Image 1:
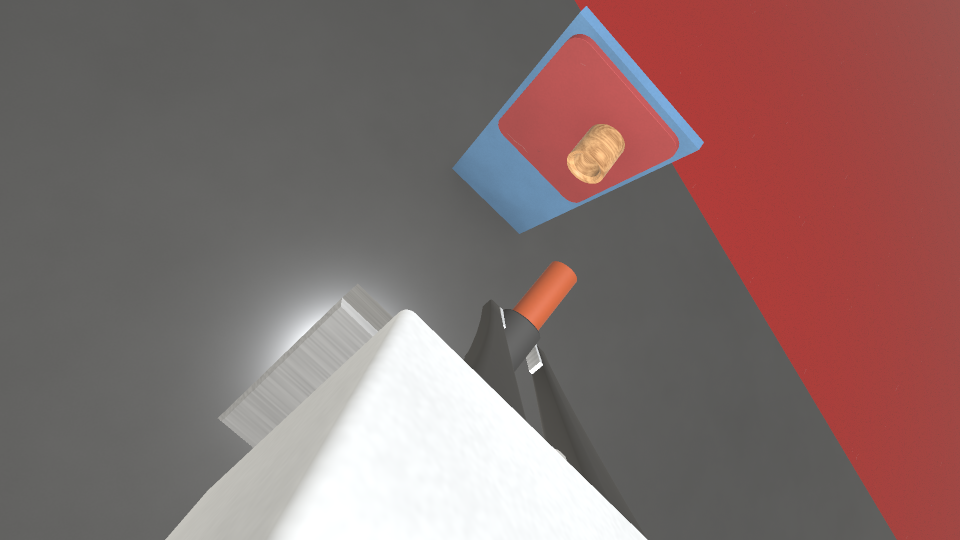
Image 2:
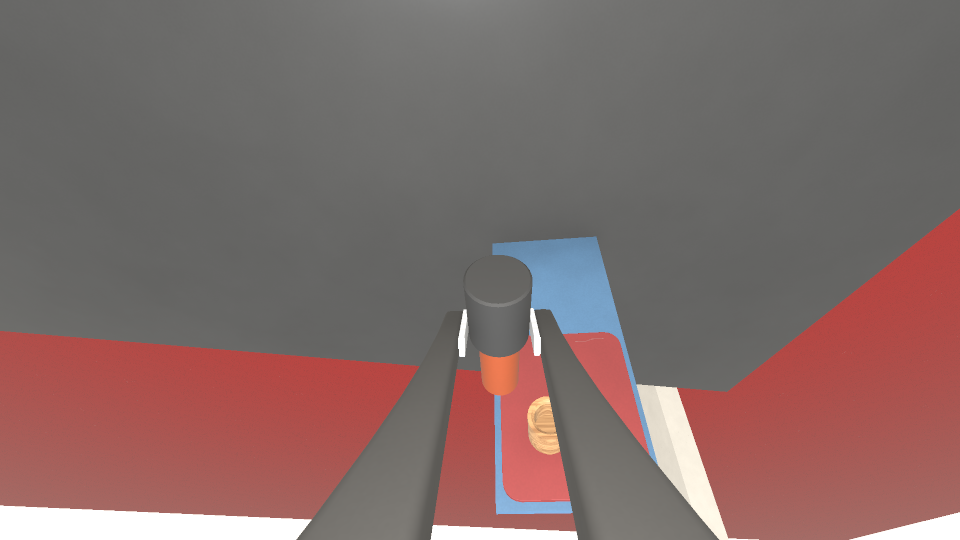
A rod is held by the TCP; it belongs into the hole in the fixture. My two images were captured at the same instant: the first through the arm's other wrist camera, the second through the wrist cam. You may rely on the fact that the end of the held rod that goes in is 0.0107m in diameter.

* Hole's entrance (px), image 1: [585, 167]
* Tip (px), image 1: [563, 272]
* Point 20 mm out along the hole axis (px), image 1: [557, 202]
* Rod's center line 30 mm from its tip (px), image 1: [510, 338]
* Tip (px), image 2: [500, 378]
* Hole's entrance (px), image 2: [549, 416]
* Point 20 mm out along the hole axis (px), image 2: [550, 391]
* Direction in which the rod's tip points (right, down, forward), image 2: [0.04, 0.68, 0.73]
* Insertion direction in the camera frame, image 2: [0.10, 0.69, 0.72]
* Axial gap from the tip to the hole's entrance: 41.8 mm
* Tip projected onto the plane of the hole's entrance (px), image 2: [507, 433]
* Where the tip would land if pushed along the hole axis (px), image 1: [621, 191]
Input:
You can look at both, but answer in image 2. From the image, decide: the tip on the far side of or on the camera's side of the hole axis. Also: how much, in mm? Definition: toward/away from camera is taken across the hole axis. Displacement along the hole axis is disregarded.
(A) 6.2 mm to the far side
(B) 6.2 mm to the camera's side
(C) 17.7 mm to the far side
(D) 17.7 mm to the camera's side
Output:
B
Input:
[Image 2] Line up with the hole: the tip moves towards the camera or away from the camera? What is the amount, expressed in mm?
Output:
Away, 6.2 mm
